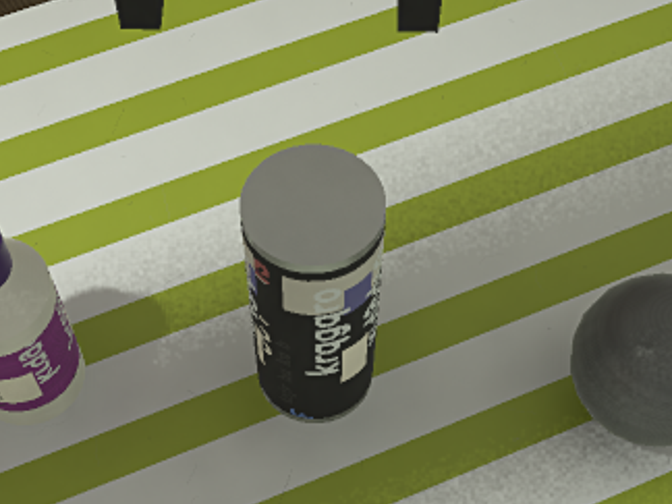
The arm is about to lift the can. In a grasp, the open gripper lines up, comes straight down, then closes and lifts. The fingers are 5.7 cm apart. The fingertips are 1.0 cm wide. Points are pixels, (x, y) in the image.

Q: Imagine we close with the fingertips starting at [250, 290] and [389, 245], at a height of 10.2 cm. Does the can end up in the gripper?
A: Yes
